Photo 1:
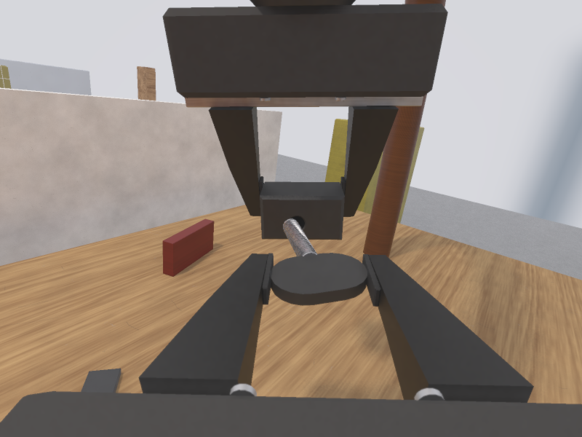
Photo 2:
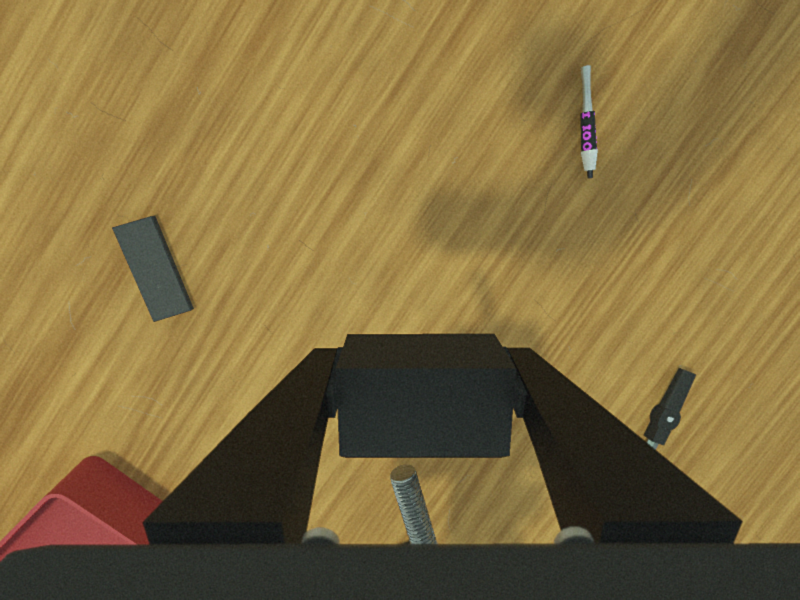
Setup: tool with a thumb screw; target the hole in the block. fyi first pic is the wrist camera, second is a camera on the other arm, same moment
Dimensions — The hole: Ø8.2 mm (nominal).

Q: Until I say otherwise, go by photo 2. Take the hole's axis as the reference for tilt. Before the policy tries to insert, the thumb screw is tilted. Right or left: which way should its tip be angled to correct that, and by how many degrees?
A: Right, 15 degrees

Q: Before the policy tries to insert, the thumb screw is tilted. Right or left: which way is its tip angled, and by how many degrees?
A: Left, 15 degrees

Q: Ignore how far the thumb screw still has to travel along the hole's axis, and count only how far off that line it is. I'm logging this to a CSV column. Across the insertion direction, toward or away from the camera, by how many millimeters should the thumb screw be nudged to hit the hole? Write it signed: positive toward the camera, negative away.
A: -4.2

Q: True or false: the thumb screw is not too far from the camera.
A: True

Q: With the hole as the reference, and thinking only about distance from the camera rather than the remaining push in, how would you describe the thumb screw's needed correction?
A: Further from the camera

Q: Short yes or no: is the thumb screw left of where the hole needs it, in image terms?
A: Yes

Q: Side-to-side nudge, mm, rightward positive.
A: 2.9 mm
